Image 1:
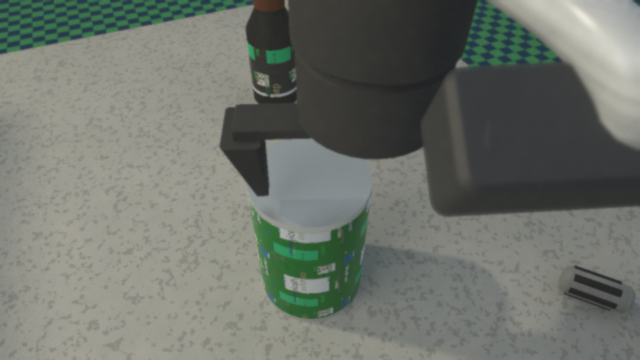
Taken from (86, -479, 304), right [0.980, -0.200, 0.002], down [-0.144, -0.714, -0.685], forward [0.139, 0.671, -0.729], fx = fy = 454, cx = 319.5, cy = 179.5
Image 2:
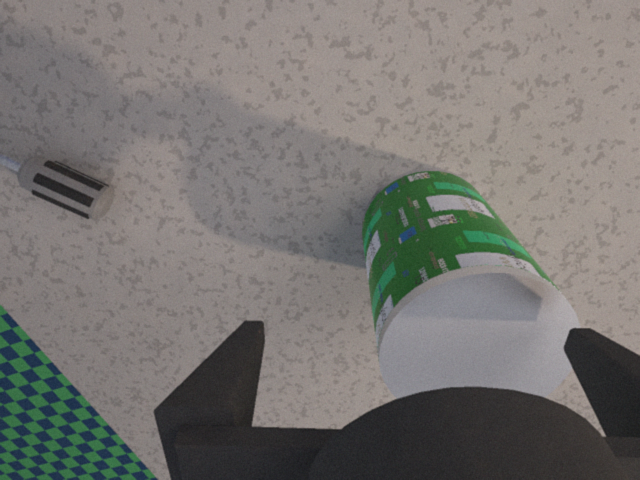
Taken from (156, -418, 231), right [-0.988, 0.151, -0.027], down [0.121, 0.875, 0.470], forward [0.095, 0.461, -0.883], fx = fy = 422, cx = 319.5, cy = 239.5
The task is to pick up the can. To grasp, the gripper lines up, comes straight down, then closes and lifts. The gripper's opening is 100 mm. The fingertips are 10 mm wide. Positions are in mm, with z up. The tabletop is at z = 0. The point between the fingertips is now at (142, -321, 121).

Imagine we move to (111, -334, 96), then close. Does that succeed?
No

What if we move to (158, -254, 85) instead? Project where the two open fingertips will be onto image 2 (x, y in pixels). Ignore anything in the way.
(272, 392) and (479, 397)

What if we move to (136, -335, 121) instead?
(272, 294) and (590, 301)
